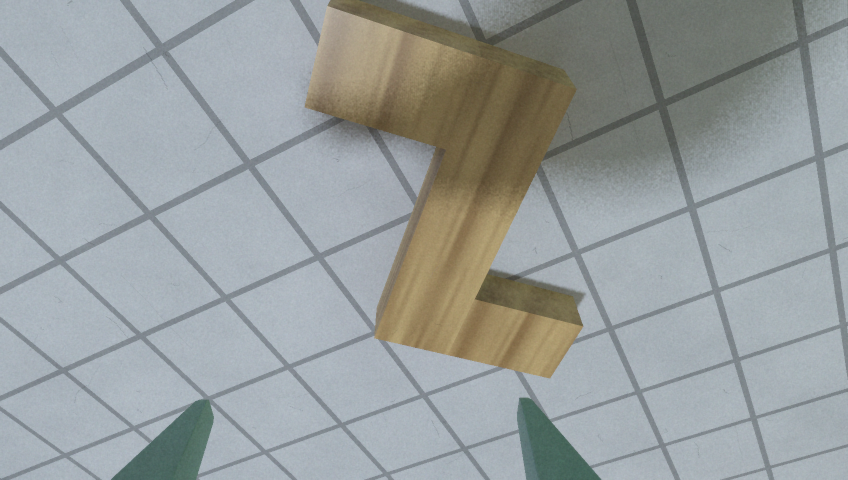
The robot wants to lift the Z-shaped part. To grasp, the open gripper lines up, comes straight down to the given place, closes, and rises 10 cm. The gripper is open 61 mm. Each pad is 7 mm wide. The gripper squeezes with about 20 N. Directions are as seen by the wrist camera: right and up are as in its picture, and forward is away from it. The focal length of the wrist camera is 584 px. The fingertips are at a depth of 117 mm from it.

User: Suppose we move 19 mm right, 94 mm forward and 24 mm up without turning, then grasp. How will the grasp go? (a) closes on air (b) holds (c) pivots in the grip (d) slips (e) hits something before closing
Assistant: b

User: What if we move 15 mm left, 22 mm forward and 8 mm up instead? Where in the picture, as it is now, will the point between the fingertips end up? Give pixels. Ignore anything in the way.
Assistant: (309, 347)

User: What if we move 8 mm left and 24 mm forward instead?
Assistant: (342, 378)
